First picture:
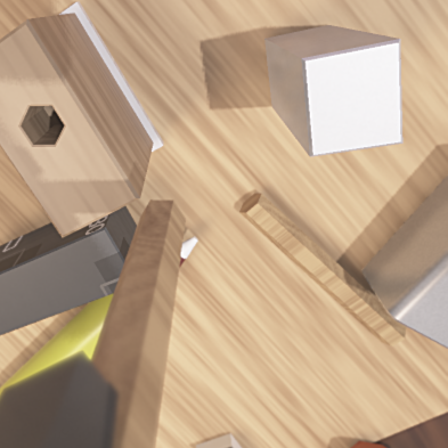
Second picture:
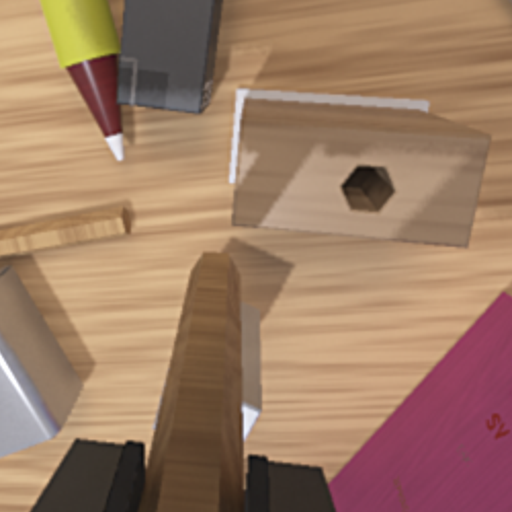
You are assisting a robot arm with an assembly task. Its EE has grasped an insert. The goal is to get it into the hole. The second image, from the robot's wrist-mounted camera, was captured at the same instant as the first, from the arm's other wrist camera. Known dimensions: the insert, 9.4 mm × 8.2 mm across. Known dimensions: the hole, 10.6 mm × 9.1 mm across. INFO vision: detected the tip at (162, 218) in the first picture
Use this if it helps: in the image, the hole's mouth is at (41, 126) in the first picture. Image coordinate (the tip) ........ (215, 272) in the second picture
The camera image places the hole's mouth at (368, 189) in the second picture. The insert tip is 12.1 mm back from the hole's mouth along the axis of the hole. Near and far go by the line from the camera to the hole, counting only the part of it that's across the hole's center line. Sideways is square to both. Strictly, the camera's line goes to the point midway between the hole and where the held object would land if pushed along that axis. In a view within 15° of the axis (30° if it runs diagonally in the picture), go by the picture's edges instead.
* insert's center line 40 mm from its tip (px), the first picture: (132, 343)
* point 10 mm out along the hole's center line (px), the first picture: (28, 137)
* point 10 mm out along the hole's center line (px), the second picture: (379, 202)
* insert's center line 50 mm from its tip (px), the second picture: (197, 449)
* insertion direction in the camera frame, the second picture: [0.15, -0.26, 0.95]
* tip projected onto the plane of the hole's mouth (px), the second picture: (219, 250)
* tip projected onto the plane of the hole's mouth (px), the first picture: (165, 196)
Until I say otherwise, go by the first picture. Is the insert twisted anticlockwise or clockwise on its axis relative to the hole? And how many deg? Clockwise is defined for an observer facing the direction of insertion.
anticlockwise, 2 degrees
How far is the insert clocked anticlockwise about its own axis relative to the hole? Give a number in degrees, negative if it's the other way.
2
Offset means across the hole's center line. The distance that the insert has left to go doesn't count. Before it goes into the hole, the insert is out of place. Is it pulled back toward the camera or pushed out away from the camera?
Pushed out
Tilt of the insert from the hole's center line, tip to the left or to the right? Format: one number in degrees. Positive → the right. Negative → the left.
3
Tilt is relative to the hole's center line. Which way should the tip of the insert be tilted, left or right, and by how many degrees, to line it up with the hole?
Left, 3 degrees
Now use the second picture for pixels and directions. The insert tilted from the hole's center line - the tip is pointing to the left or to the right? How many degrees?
left, 2 degrees
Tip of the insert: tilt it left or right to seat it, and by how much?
Right by 2°
